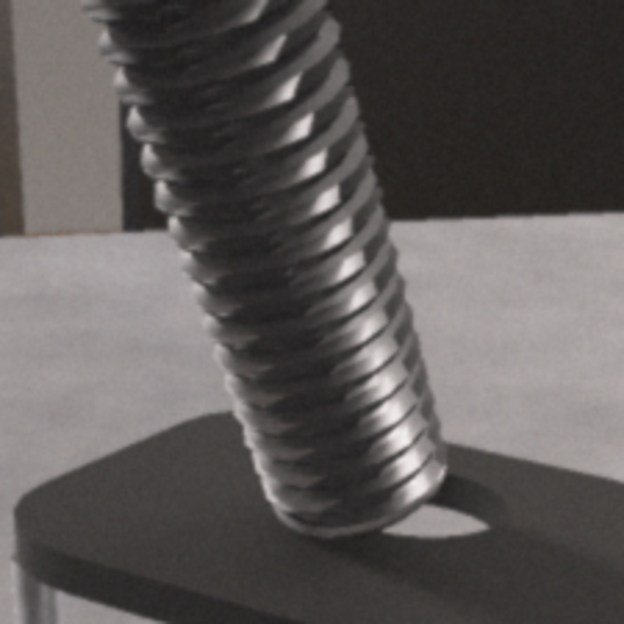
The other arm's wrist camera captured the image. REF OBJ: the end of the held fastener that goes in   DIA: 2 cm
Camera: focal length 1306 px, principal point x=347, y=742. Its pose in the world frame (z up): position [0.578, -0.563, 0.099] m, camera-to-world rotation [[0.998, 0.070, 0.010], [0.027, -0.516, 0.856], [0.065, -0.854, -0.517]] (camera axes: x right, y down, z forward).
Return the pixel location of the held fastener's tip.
x=360, y=484

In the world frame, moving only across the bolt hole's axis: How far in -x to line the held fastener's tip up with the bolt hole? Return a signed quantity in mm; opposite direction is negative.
-6.2

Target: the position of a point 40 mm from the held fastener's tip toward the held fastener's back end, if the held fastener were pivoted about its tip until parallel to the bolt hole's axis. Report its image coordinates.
x=390, y=66

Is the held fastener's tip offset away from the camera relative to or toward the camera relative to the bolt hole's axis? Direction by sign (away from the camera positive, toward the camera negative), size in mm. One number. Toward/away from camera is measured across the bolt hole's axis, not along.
-7.0

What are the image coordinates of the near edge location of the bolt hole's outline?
x=412, y=535

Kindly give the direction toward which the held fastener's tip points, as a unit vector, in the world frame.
[0.31, 0.28, -0.91]

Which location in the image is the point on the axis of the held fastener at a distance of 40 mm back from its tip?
x=243, y=112

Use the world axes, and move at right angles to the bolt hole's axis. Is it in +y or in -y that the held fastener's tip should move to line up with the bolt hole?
+y

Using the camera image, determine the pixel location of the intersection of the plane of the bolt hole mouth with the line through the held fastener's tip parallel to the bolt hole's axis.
x=357, y=518

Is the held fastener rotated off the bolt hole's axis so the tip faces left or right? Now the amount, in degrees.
right, 17.5 degrees

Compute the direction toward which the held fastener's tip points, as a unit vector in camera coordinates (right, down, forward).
[0.26, 0.66, 0.71]

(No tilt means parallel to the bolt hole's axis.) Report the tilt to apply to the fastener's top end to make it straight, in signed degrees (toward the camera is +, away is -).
-17.4°

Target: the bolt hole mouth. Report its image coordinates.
x=413, y=500

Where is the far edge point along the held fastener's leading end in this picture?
x=358, y=435

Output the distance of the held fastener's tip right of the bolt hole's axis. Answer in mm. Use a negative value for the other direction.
-6.0

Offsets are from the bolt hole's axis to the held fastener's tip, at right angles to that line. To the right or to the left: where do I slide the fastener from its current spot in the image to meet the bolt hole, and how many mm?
To the right, 6.0 mm
